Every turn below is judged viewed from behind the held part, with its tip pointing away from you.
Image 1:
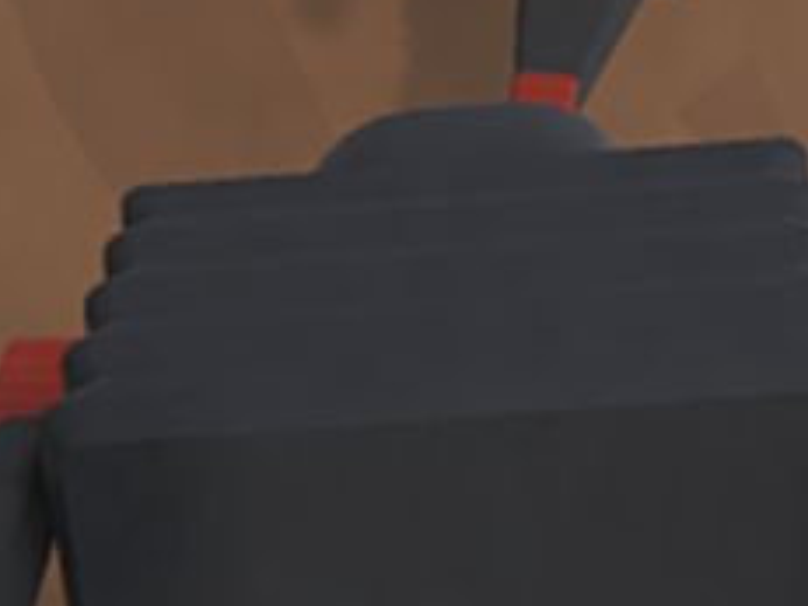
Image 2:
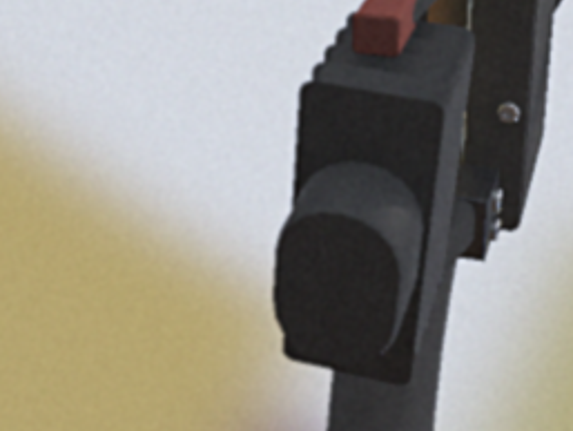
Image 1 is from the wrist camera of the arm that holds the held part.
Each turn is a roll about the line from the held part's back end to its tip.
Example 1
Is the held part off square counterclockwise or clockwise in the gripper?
counterclockwise
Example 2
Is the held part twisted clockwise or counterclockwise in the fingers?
counterclockwise
